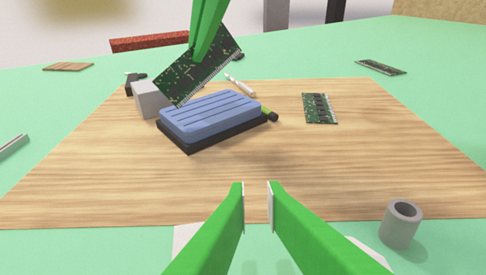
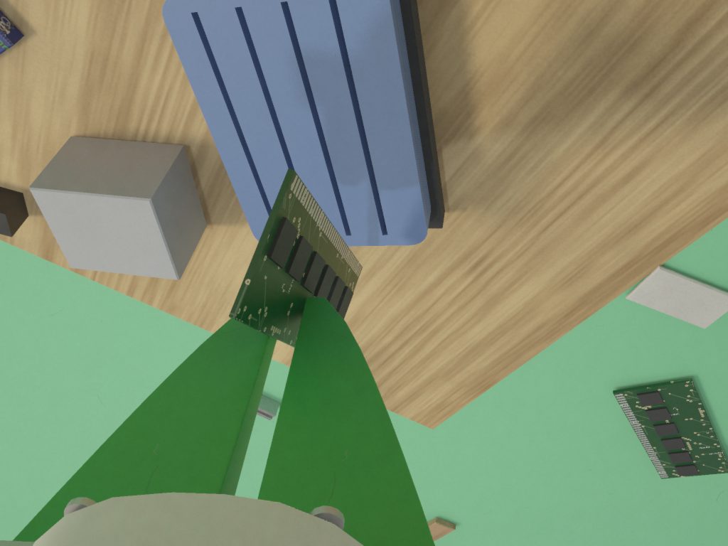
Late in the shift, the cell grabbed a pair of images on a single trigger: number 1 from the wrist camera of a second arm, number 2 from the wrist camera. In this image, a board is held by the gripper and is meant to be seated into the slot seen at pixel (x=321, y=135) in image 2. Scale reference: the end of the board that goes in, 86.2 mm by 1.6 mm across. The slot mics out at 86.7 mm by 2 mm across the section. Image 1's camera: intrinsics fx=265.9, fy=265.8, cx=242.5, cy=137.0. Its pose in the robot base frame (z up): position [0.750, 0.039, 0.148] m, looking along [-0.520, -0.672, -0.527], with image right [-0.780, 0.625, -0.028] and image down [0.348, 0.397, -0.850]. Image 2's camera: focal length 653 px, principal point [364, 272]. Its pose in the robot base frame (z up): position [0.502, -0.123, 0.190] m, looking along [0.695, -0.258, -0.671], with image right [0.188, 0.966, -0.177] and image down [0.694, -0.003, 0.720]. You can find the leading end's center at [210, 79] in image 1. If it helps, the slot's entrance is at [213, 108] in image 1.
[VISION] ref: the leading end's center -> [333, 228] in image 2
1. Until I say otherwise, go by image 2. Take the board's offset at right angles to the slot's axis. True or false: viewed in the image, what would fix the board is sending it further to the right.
False
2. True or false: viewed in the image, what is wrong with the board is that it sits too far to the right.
True
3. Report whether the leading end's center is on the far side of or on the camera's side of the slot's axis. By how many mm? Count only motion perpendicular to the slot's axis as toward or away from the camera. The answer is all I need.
0 mm
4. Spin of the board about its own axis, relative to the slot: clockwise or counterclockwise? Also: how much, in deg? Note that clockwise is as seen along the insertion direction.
clockwise, 9°
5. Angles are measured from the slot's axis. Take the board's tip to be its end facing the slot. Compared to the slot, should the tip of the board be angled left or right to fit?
Left.
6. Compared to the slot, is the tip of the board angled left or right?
Right.
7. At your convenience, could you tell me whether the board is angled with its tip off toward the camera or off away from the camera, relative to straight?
Toward
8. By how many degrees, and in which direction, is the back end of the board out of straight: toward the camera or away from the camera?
33°, away from the camera
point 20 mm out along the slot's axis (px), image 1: [211, 91]
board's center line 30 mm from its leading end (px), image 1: [190, 54]
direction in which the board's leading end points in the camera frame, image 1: [0.56, 0.67, 0.49]
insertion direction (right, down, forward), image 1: [0.03, 0.85, 0.53]
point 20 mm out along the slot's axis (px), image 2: [306, 174]
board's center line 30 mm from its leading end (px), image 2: [295, 328]
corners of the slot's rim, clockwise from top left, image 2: [281, 8], [288, 7], [350, 232], [345, 232]
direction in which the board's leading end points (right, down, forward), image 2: [0.34, -0.92, 0.17]
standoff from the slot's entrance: 37 mm
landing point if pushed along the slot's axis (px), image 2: [358, 149]
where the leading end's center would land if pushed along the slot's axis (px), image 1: [213, 113]
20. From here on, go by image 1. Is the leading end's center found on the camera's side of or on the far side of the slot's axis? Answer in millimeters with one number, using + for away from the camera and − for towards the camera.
-13
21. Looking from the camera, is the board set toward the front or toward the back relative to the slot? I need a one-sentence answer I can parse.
It is set toward the front.
